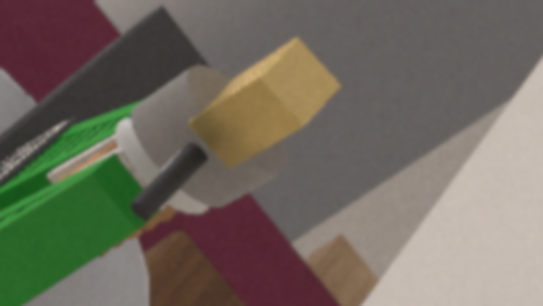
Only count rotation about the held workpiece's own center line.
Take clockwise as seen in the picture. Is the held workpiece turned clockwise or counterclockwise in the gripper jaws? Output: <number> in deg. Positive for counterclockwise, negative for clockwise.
4
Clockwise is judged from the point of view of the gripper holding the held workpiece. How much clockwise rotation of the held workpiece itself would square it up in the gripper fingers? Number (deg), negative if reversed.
-4
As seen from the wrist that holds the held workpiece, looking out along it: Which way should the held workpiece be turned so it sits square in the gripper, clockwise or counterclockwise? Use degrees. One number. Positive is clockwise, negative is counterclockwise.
-4
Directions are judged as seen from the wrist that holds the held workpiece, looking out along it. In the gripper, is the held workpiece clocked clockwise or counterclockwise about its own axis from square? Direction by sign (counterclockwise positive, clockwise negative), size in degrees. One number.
-4
